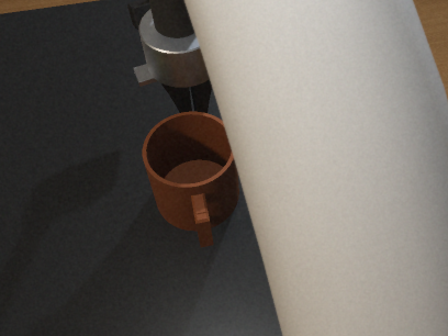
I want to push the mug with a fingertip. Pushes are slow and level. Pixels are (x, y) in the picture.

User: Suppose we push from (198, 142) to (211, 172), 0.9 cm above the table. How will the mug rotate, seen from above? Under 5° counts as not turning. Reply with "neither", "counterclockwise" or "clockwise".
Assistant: clockwise
